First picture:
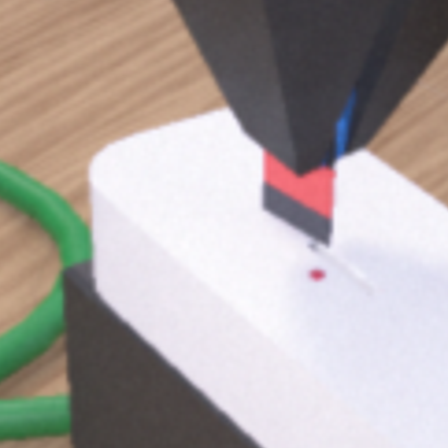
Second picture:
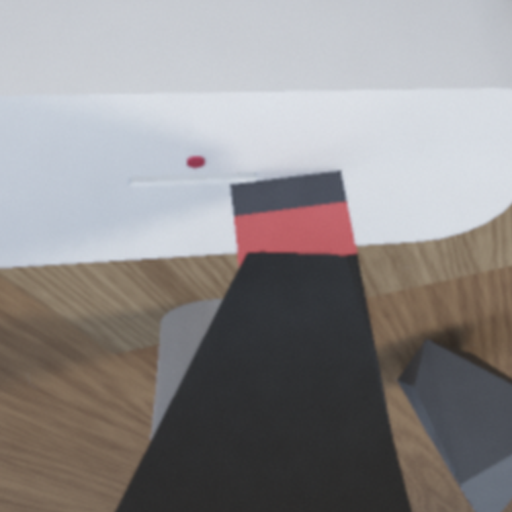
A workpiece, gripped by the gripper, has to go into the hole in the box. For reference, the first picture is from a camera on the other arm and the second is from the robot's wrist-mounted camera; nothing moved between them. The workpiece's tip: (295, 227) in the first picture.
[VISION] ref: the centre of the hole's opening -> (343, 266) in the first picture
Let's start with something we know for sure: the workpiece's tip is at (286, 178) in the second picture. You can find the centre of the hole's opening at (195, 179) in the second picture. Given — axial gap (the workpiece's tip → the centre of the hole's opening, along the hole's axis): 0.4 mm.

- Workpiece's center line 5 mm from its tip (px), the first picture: (297, 190)
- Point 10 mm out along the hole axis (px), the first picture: (346, 193)
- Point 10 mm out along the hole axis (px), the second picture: (198, 263)
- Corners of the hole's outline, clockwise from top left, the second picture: (130, 178), (257, 173), (255, 179), (131, 185)
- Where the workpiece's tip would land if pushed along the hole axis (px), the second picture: (285, 175)
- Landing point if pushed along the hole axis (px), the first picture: (295, 229)
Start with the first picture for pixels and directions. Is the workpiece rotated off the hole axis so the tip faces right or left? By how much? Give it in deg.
1° left
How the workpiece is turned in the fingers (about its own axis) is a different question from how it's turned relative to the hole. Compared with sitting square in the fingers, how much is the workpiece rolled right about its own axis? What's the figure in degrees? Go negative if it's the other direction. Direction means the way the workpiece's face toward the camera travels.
-3
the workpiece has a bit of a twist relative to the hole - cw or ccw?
ccw
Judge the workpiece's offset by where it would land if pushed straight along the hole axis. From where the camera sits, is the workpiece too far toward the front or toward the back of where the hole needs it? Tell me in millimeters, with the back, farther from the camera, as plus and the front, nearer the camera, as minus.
+8.1 mm
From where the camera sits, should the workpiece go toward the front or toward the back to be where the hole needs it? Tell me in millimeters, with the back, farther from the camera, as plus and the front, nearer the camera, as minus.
-8.1 mm
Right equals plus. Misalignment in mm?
-5.9 mm
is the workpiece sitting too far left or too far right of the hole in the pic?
too far left
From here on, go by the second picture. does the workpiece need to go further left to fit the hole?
yes
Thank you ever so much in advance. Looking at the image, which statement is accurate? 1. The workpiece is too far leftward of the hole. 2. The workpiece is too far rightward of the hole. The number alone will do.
2
